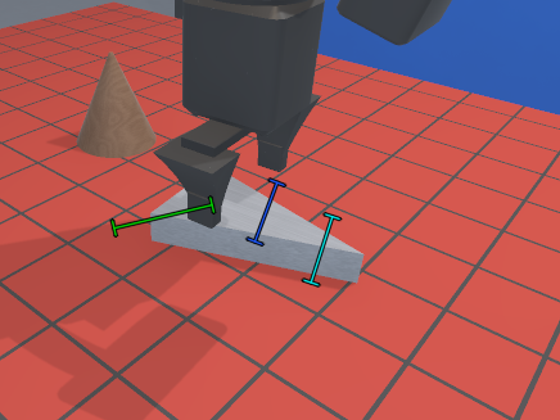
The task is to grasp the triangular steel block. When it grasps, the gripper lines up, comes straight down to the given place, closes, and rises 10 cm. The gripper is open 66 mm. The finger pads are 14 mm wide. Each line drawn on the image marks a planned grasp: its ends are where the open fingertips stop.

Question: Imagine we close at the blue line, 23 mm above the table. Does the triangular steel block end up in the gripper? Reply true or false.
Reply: false
